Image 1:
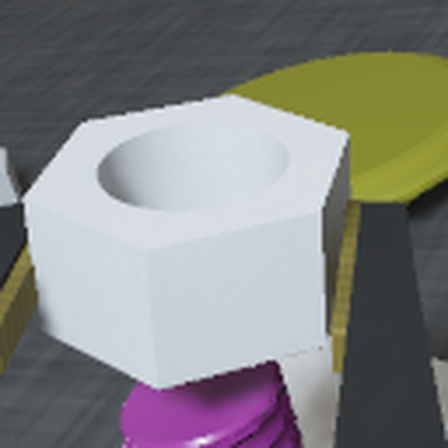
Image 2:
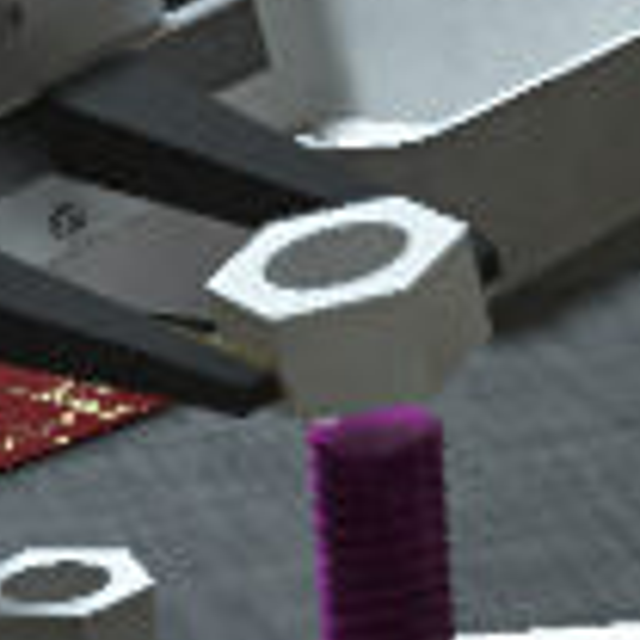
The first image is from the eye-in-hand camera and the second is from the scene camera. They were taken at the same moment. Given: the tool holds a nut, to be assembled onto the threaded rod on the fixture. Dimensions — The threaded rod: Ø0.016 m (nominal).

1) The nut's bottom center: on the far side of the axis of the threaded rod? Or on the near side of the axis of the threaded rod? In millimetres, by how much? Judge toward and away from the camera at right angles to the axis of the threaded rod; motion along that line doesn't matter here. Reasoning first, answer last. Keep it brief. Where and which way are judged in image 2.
Image 2: bottom at (363, 363), threaded rod at (374, 426)
Image 1: bottom at (204, 294), threaded rod at (199, 391)
Let g be the gap along the axis, d the offset away from image 2's camera, and s the offset to the right in image 2
s ≈ -0.7 mm
In image 2 it looks 7.1 mm out along the axis: 0.94 g + 0.33 d = 7.1
In image 1 it looks 3.3 mm across the axis (right is positive): -0.82 d - 0.57 s = 3.3
Solving: g = 8.8 mm, d = -3.5 mm
Answer: 3.5 mm to the near side
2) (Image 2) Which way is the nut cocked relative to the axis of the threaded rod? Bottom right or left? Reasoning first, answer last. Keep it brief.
Bottom at (363, 363)
10 mm back along its center line: (343, 284)
If it were straight, that would be at (358, 278)
The difference has a component of 15.0 px left
At about 9.02 px/mm, that's 15.0 / 9.02 = 1.7 mm
Its rear end leans asin(1.7 / 10) = 10° that way, so its bottom points right
Answer: right
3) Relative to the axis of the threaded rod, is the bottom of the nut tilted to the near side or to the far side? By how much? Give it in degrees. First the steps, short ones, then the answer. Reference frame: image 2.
If it were straight, the nut would be seen about 72° from end-on
It's seen about 65° from end-on
Its rear end leans 72 - 65 = 7° to the near side, so its bottom points to the far side
Answer: 7 degrees to the far side
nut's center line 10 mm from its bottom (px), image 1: (196, 199)
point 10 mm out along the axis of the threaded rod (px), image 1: (168, 302)
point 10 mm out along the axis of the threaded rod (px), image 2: (369, 342)
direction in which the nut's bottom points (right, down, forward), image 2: [0.20, 0.89, 0.41]
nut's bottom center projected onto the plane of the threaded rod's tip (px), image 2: (368, 436)
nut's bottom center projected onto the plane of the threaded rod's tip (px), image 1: (229, 370)
